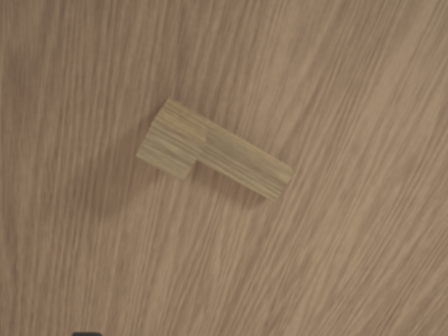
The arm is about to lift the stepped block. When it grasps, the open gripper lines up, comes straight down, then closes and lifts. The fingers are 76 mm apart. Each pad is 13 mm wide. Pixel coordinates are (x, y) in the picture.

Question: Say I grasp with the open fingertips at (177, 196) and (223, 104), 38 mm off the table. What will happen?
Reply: It's held firmly, and lifts cleanly.
